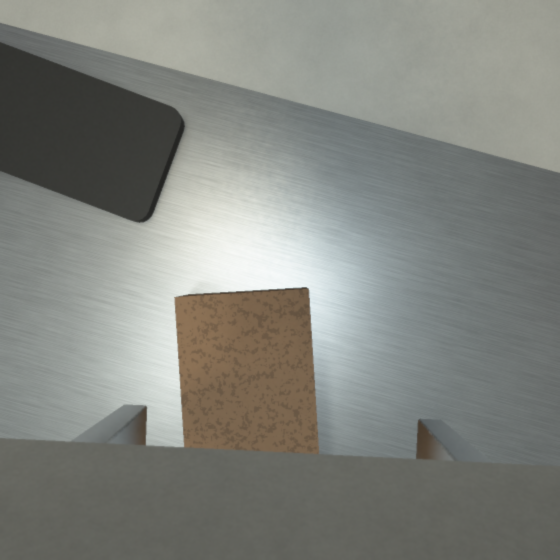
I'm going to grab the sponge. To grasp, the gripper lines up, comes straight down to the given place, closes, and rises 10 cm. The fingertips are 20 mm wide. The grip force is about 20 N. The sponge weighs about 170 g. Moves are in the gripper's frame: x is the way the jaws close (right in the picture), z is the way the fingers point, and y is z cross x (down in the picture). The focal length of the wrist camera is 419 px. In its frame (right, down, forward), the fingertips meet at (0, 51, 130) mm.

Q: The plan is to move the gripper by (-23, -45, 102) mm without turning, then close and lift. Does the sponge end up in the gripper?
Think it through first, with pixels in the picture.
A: Open fingertips: (169, 281) and (321, 288)
Their height above the table: 10 mm
Way in: clear.
The fingers overlap it by 19 mm from their tips.
Width at the pads: 68 mm
Once gripped, the pads press on it head-on.
Weight: about 170 g
Center of mass: (250, 388), 52 mm horizontally from the middle of where it's gripped
The pads can hold that.
Answer: Yes.

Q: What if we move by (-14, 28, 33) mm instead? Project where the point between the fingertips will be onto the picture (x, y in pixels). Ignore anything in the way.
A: (242, 479)

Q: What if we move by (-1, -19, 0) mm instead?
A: (280, 383)

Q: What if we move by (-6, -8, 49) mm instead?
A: (270, 376)

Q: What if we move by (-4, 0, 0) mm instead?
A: (266, 443)
